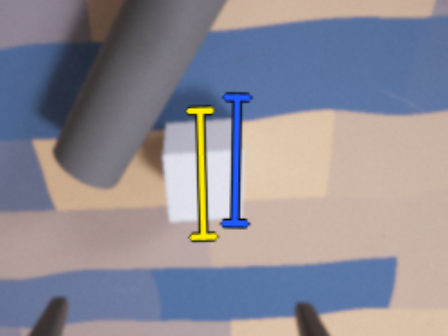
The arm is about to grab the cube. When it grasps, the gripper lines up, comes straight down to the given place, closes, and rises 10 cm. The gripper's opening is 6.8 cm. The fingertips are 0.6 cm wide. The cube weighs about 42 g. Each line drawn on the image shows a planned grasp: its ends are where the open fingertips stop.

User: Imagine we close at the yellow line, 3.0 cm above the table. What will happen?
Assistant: It's held firmly, and lifts cleanly.
